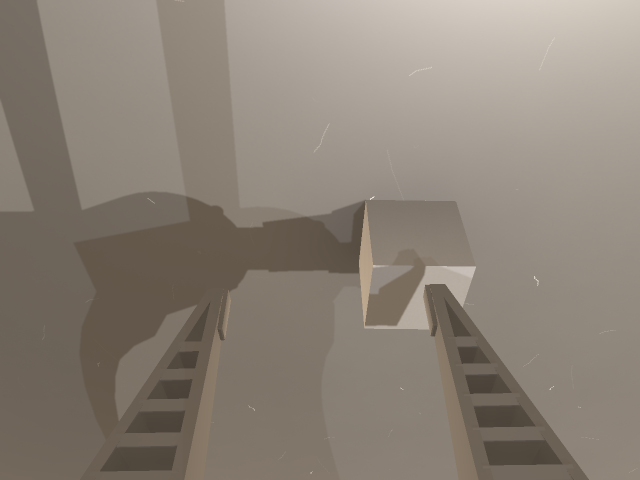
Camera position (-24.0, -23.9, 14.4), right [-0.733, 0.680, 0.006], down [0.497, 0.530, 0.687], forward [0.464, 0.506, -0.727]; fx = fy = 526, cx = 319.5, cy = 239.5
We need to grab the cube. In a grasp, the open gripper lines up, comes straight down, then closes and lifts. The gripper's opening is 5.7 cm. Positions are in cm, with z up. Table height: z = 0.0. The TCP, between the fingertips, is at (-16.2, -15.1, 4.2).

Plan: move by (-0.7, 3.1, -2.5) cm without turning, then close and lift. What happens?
It's held firmly, and lifts cleanly.

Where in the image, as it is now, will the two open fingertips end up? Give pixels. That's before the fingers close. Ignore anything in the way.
(318, 271) and (481, 268)

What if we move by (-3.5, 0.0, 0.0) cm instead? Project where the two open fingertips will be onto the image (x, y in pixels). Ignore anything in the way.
(315, 234) and (533, 230)

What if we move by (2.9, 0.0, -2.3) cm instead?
(183, 281) and (345, 278)

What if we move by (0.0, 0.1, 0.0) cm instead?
(233, 296) and (426, 293)

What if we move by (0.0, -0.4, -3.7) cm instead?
(232, 206) and (400, 202)

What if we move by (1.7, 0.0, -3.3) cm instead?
(209, 245) and (370, 242)

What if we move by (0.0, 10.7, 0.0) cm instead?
(436, 422) and (580, 420)

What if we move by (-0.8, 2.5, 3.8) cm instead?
(306, 436) and (528, 433)

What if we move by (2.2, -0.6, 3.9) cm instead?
(137, 438) and (362, 434)
